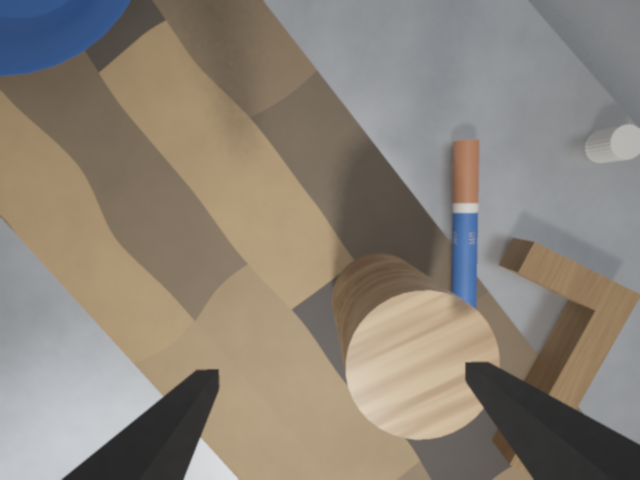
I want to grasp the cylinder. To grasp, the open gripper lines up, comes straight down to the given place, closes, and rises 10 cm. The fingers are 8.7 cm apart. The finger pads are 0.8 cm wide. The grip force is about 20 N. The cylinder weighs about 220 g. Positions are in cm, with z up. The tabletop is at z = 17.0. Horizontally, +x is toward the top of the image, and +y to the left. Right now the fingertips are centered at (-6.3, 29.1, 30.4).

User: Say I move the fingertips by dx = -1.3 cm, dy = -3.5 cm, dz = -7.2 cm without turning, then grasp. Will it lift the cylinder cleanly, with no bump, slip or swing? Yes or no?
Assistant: Yes

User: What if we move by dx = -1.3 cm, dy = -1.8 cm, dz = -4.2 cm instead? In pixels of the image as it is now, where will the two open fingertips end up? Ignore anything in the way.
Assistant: (279, 363) and (466, 358)

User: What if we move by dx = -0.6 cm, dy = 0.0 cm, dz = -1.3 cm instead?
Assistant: (227, 376) and (451, 369)

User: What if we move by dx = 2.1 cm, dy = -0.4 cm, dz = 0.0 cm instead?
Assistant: (229, 320) and (478, 313)

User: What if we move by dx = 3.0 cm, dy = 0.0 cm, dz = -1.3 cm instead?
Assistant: (225, 287) and (455, 281)

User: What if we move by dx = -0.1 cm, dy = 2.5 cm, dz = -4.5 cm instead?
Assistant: (188, 337) and (375, 332)

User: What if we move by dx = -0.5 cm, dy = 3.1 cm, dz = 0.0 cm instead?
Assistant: (130, 392) and (377, 384)

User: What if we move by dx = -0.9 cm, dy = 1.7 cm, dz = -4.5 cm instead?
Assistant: (206, 353) and (392, 348)

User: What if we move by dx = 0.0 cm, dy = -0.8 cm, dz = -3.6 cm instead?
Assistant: (257, 341) and (453, 336)
